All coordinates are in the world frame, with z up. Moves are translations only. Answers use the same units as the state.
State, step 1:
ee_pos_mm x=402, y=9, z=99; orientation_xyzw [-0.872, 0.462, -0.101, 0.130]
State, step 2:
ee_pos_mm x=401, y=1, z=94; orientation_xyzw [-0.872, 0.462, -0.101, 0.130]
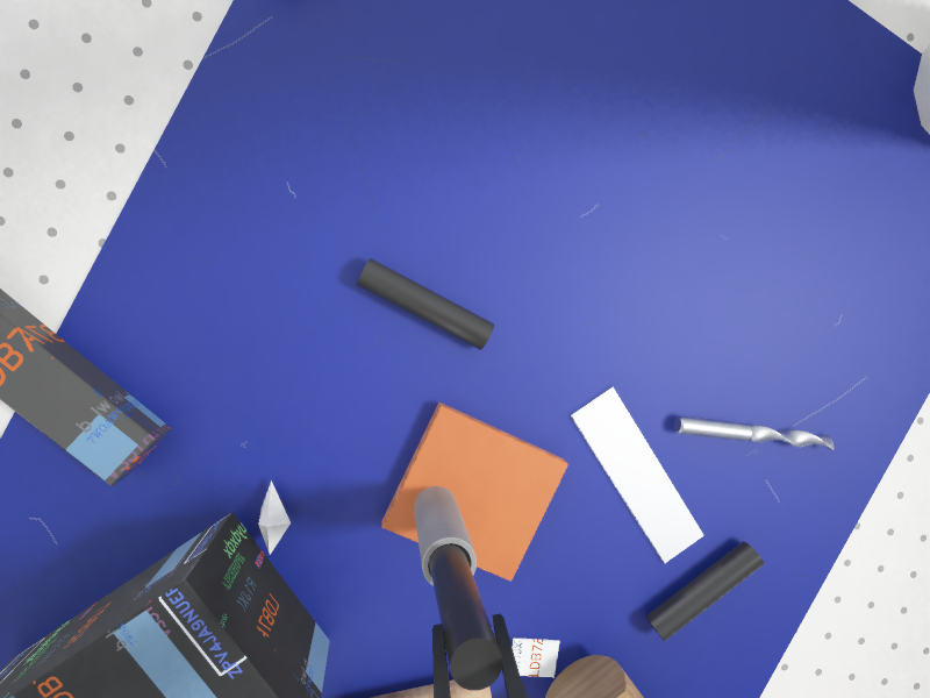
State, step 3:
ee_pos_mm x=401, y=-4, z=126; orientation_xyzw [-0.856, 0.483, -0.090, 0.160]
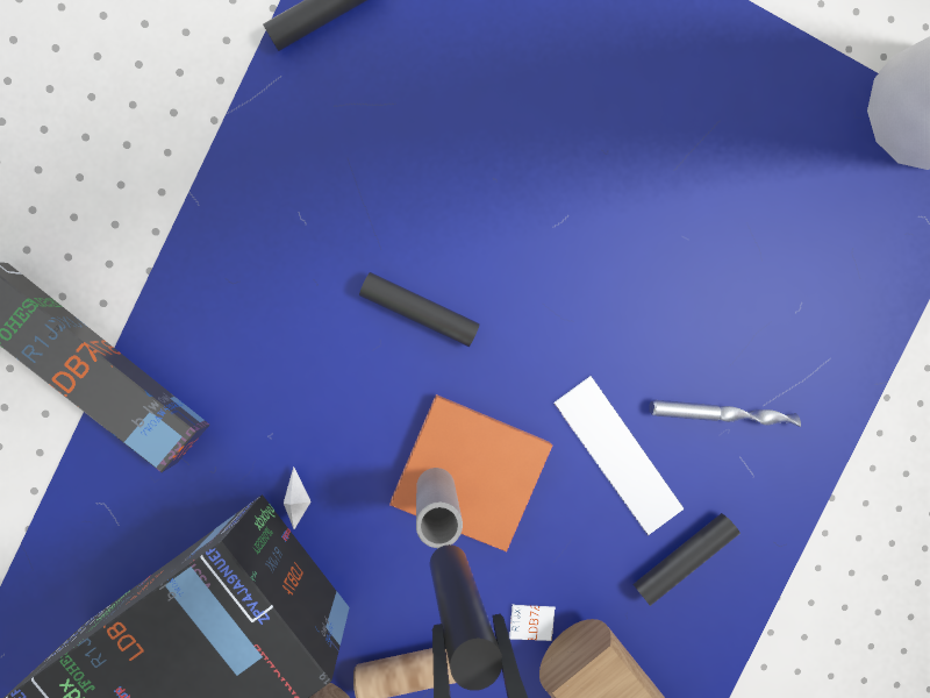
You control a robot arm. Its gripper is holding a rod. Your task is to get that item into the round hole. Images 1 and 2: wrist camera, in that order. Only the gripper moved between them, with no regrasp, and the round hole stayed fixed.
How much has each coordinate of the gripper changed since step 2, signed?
x=0, y=-5, z=32
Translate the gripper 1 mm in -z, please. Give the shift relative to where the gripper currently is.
x=0, y=0, z=-1
